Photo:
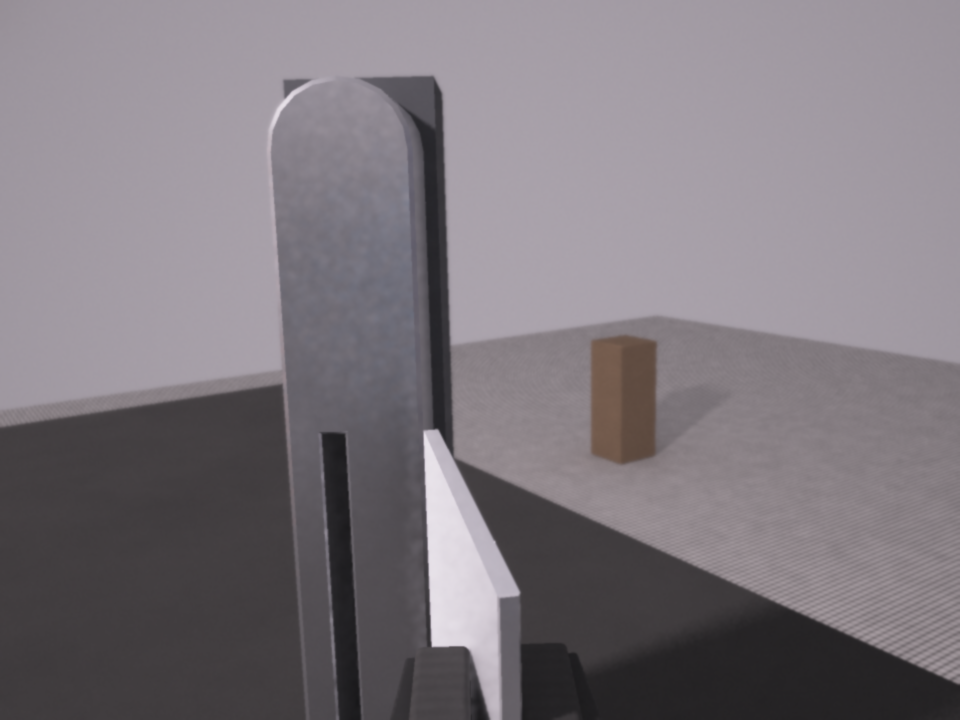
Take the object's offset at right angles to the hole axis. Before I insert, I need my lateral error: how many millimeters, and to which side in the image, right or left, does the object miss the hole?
14.6 mm, right
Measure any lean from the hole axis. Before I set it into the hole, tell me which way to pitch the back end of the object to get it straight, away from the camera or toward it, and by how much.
Away from the camera by 2°
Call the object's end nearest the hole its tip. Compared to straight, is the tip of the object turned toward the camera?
No
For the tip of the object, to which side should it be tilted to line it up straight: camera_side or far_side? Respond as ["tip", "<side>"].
["tip", "camera_side"]
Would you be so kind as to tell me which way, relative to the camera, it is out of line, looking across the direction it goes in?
Toward the camera
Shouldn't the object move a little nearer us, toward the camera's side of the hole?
No
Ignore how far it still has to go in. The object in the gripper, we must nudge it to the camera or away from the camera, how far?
Away from the camera, 7.1 mm.
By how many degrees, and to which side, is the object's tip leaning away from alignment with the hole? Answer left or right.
10 degrees, left
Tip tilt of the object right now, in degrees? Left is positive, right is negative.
+10°
